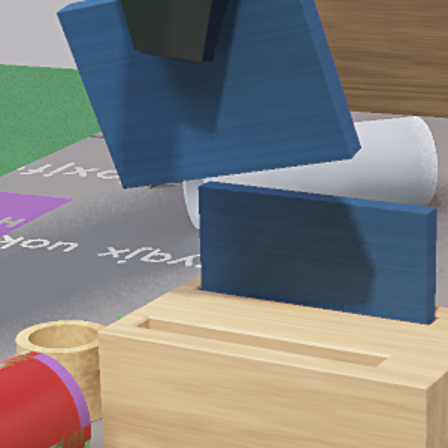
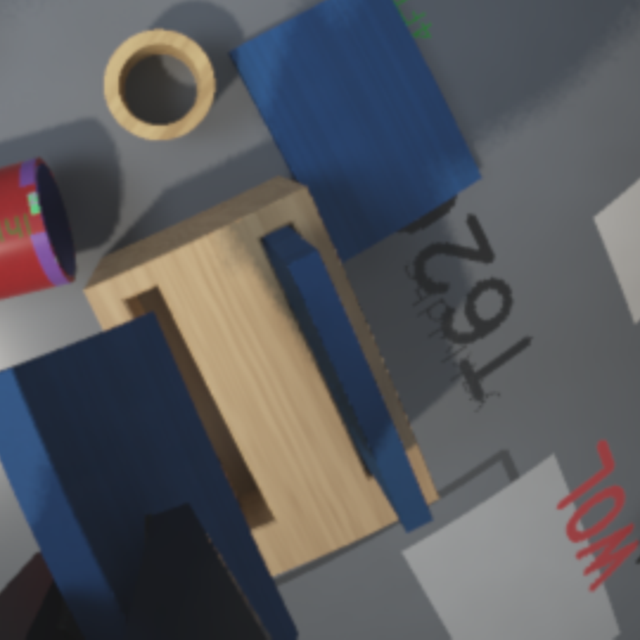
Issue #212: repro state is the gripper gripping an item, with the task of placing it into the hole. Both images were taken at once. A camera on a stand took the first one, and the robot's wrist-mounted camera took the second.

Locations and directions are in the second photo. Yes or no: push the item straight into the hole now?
No. Tilt the item's back end 16 degrees right and 9 degrees to the far side, pivoting on its leading end. Move the item 5 mm to the far side. Then push it straight in.
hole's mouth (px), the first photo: (256, 339)
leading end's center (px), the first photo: (238, 169)
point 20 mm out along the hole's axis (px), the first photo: (255, 262)
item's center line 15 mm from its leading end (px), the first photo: (218, 113)
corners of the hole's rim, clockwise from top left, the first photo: (132, 325), (149, 316), (388, 355), (374, 366)
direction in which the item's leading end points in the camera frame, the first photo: [0.32, 0.87, 0.36]
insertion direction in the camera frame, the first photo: [0.03, 0.95, 0.31]
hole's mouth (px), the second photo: (204, 419)
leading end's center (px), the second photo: (213, 488)
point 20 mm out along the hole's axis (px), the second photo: (209, 458)
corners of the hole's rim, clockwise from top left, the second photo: (125, 300), (158, 285), (276, 521), (245, 533)
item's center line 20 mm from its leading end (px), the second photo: (180, 538)
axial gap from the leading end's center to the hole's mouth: 42 mm
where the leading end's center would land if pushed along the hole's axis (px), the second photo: (203, 398)
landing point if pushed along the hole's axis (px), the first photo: (242, 334)

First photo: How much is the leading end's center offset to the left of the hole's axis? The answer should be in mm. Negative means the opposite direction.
4

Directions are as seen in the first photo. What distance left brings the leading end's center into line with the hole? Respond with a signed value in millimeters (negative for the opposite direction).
-4

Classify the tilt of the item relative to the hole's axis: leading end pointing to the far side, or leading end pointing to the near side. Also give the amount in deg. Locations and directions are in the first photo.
5 degrees to the far side

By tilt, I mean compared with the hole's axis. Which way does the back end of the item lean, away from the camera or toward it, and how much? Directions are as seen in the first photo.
Toward the camera, 5 degrees.

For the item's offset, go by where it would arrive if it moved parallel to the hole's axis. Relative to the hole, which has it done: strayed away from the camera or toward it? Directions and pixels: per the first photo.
away

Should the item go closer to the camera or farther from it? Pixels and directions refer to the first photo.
Closer
